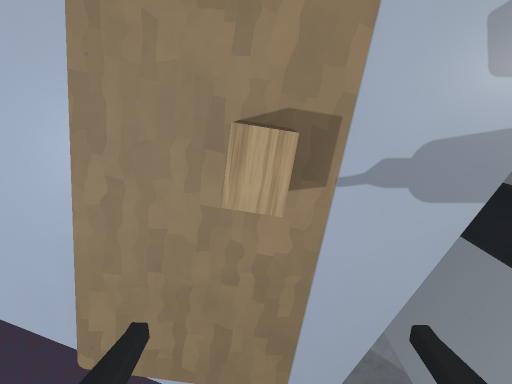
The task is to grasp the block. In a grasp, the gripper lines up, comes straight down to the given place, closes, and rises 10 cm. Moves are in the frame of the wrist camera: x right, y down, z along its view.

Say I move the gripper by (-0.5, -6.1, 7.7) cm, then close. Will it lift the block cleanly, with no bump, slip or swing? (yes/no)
no
